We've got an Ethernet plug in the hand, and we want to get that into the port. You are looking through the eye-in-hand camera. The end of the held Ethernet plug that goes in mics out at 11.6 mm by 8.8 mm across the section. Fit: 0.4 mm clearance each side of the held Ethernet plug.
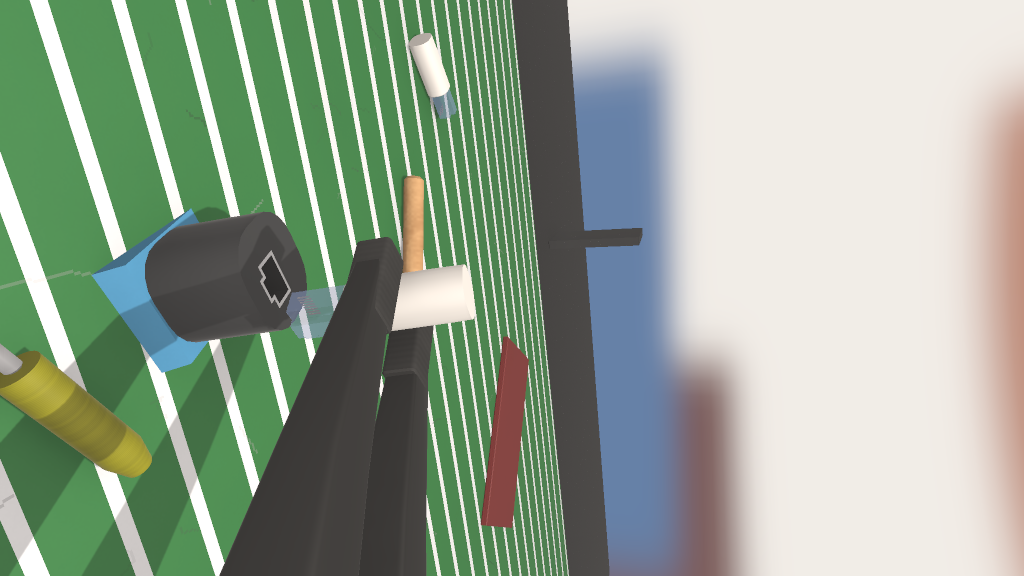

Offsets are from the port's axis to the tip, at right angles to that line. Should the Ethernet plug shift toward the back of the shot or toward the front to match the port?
Toward the back

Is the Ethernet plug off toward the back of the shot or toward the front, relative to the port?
Toward the front

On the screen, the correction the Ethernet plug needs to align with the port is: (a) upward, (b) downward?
(a) upward

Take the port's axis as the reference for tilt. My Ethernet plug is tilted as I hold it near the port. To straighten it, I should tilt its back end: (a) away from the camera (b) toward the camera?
b

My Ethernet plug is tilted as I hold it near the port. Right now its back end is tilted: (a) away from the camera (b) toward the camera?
a

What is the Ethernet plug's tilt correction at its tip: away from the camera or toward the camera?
The tip needs 2° away from the camera.

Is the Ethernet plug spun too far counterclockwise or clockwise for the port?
Counterclockwise

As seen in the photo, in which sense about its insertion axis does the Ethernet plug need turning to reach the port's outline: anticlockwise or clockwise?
clockwise

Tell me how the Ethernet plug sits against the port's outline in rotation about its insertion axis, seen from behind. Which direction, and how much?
Counterclockwise, 15 degrees
